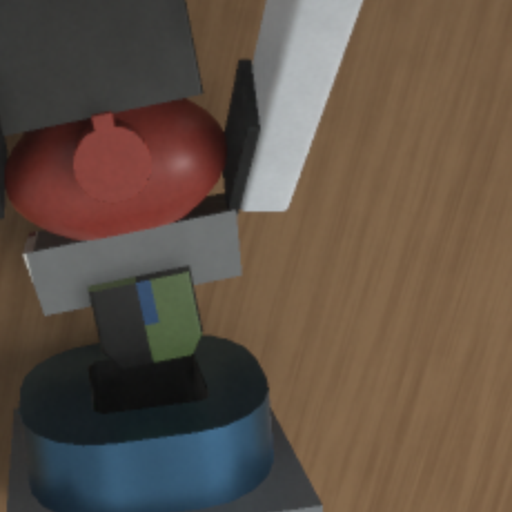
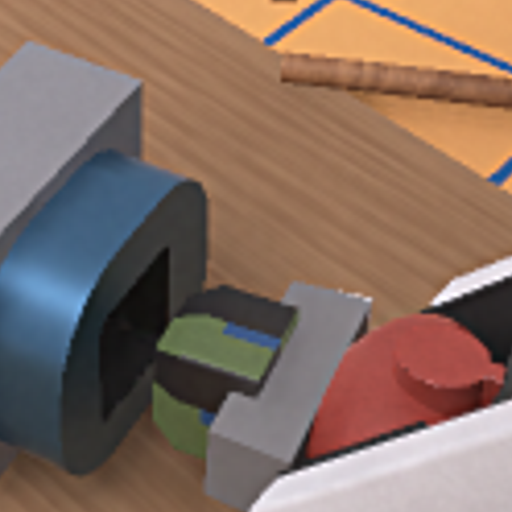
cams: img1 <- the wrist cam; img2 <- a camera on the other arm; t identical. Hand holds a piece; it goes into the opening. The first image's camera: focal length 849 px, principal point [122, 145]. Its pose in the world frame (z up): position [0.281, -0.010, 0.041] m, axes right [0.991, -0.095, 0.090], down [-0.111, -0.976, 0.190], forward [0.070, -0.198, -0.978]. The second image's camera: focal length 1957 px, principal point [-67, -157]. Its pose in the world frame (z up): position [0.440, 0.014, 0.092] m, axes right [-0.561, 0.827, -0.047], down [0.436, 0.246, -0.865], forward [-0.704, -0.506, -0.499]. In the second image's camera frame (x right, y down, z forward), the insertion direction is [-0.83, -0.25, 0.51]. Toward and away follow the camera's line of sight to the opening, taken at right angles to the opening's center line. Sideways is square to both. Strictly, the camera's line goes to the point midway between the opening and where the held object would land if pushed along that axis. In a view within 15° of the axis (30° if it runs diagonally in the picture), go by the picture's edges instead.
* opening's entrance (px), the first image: [146, 379]
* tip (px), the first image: [154, 345]
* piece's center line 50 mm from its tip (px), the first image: [81, 5]
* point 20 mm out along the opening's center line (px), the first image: [133, 251]
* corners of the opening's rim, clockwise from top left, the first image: [88, 362], [190, 349], [210, 398], [94, 414]
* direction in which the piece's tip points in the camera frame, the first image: [0.20, 0.96, 0.20]
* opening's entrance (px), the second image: [135, 334]
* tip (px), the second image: [170, 356]
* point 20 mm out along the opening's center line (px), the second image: [290, 400]
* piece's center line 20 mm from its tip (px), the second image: [338, 412]
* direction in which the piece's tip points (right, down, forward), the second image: [-0.88, -0.20, 0.42]
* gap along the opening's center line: 5.6 mm
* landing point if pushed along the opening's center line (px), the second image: [128, 338]
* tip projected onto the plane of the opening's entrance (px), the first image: [158, 380]
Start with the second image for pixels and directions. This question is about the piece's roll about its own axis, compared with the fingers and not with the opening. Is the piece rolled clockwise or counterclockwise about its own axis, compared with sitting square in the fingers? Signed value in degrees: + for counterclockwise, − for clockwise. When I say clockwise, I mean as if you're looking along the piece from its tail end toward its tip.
0
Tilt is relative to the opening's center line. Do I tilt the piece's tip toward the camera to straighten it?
No.
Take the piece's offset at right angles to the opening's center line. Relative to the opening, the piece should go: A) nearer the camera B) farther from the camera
B
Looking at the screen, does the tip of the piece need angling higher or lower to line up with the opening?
Higher
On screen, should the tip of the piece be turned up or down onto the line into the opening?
up
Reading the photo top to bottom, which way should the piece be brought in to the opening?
Toward the top
